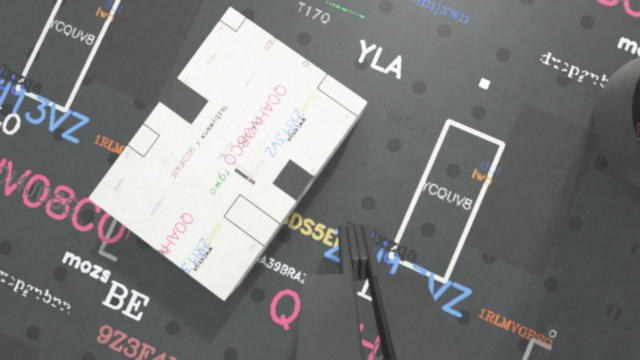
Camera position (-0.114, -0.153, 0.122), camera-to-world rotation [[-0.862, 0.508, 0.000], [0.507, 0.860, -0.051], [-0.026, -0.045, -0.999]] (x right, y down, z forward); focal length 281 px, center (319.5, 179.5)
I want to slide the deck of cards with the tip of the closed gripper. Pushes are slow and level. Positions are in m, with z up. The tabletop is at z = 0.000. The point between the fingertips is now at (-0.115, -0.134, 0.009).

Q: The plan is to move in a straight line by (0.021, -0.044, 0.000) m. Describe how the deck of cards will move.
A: It slides along with almost no turn.
